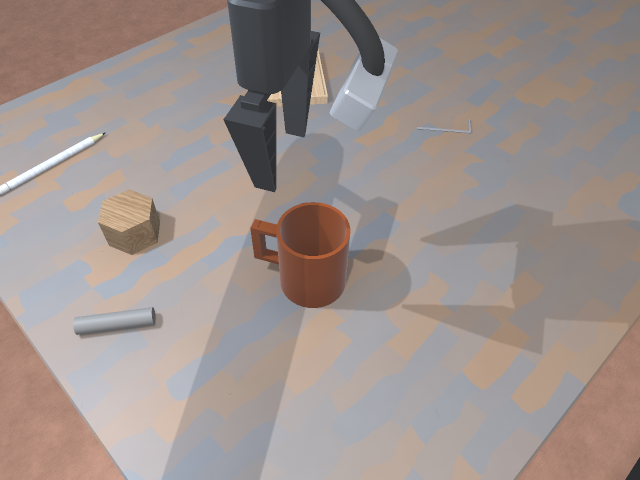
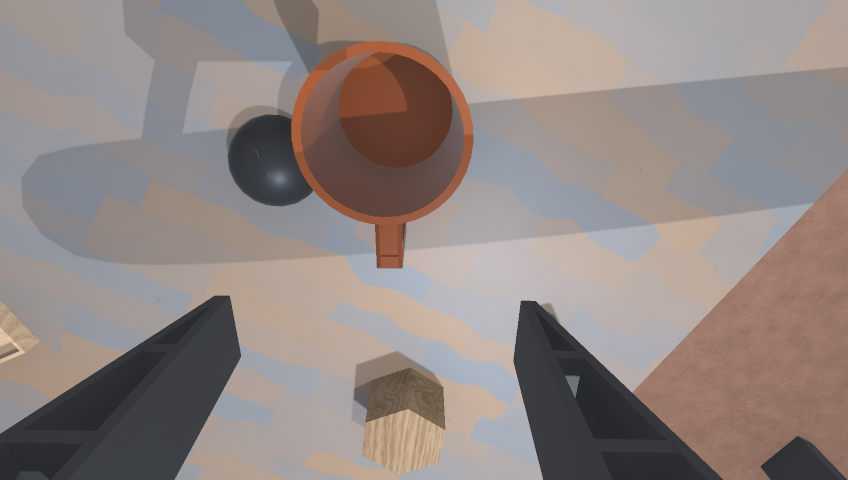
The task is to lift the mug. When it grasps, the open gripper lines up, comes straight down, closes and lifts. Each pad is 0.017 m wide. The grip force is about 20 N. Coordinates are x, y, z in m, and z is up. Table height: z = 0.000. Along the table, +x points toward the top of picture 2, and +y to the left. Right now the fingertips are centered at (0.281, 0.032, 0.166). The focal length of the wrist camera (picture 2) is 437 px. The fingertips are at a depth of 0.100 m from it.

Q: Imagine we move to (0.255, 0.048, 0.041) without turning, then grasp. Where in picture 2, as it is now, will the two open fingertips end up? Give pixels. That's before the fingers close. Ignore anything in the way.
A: (311, 225) and (435, 228)

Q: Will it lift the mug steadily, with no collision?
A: Yes.
